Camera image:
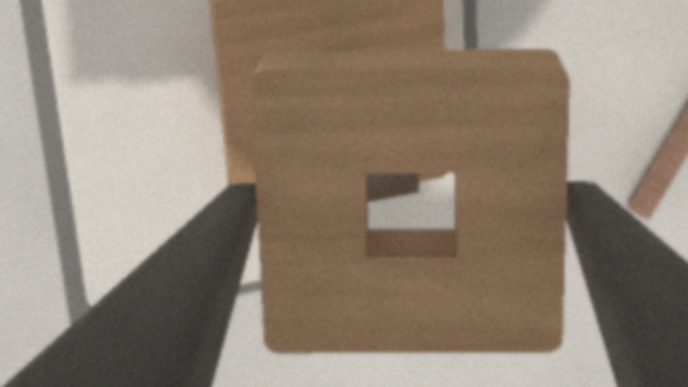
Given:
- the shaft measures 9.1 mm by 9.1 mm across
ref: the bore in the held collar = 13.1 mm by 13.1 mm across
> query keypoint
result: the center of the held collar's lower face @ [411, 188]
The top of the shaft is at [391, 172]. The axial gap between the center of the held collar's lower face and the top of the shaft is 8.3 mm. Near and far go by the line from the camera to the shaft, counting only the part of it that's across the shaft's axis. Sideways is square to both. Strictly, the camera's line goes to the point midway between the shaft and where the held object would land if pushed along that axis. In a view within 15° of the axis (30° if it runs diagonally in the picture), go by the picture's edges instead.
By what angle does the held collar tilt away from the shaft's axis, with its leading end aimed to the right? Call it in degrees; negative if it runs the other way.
14
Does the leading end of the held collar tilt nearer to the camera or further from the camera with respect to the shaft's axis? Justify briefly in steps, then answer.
Leading end at [411, 188]
10 mm back along its center line: [411, 220]
If it were straight, that would be at [432, 220]
The difference has a component of 10.9 px nearer to the camera
At about 5.99 px/mm, that's 10.9 / 5.99 = 1.8 mm
Its tail end leans asin(1.8 / 10) = 10° that way, so its leading end points further from the camera
Answer: further
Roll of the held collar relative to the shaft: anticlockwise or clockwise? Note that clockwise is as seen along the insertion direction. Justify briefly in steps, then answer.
Across its leading end, its midline runs from [265, 189] to [557, 187]
Matched to the shaft, that would run from [266, 195] to [557, 182]
So it's rolled about 2° clockwise
Answer: clockwise
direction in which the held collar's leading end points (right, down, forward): [0.02, -0.22, 0.97]
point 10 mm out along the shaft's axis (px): [410, 201]
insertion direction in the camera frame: [-0.29, -0.24, 0.93]
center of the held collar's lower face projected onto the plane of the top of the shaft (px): [394, 165]
